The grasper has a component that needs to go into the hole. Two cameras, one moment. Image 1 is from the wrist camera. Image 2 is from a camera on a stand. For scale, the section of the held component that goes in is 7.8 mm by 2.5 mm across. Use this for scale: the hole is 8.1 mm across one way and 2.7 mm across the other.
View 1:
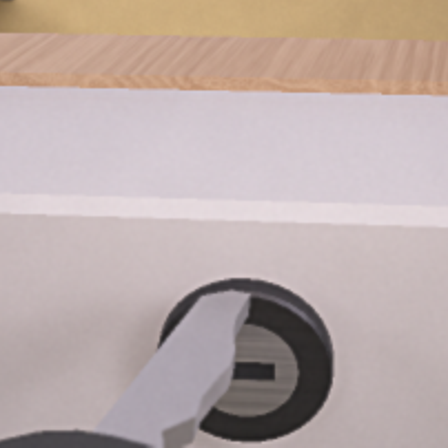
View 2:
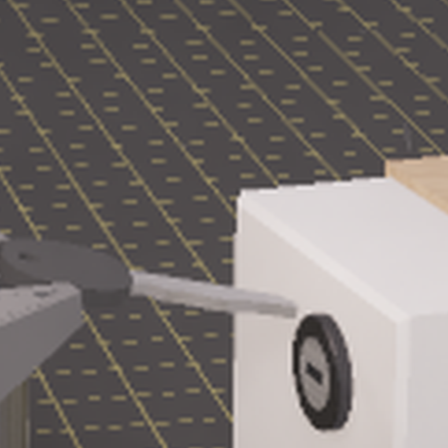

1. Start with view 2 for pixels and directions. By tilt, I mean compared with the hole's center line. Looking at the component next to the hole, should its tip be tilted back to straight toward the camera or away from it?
Its tip should be tilted back away from the camera.
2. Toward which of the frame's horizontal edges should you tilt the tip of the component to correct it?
Toward the top edge
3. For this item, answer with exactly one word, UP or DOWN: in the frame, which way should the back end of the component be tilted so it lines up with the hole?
DOWN
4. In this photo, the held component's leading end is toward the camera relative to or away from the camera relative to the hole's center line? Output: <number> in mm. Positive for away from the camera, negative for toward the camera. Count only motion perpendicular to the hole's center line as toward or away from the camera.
-5
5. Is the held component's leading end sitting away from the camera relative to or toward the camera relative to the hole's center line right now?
toward
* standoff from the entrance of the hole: 4 mm
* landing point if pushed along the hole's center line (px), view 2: (316, 308)
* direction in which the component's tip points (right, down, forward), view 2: [0.91, 0.16, 0.38]
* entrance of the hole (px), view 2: (314, 373)
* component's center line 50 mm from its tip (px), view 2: (33, 267)
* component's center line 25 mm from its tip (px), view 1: (160, 415)
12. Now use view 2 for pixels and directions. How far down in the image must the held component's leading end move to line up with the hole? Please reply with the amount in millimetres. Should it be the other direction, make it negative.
+12
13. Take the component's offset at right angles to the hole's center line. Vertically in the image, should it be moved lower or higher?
Lower
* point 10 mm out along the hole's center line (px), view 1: (237, 432)
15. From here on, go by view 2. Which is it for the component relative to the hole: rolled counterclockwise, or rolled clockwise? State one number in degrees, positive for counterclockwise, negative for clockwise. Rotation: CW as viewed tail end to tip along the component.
-3
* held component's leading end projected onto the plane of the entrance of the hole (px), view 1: (242, 280)
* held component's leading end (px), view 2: (296, 311)
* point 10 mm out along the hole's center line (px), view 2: (265, 379)
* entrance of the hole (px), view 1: (243, 370)
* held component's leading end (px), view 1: (239, 302)
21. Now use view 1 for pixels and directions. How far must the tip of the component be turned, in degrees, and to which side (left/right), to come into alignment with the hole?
14 degrees, left
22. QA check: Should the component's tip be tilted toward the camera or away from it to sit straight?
The tip should be tilted 11° toward the camera.
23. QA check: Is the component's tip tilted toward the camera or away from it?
The tip is tilted 11° away from the camera.
